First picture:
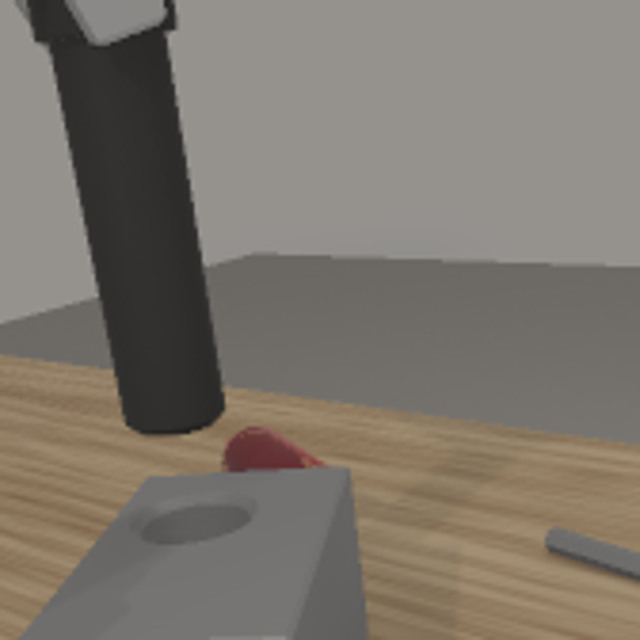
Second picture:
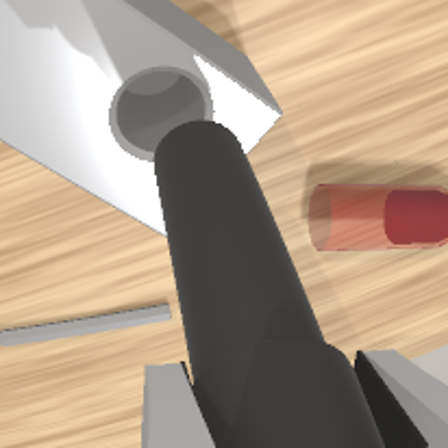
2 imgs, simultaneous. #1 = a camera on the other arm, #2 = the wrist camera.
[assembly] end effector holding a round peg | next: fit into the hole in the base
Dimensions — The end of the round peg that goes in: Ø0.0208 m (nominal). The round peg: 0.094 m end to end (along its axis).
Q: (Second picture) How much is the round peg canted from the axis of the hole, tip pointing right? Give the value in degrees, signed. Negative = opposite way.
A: 0.0
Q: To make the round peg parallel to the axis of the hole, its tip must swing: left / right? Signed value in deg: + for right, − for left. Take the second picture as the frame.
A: 0.0
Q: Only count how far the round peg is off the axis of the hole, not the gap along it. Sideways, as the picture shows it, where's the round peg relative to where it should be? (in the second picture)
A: Too far right
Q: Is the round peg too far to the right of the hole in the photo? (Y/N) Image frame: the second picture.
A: Y
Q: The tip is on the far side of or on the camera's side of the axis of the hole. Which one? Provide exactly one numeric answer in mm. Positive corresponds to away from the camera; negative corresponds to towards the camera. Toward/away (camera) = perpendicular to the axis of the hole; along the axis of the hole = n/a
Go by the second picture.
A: 4
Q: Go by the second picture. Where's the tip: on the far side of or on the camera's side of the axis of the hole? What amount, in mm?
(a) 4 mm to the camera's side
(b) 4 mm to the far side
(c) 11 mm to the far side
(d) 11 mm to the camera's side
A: b
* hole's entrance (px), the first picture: (194, 516)
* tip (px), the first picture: (177, 423)
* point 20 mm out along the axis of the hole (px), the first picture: (177, 425)
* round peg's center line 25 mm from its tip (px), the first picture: (155, 302)
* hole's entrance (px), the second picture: (162, 116)
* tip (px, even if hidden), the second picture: (197, 157)
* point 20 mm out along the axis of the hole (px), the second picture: (171, 153)
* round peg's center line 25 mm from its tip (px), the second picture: (216, 217)
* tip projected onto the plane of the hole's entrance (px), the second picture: (186, 122)
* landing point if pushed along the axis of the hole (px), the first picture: (192, 505)
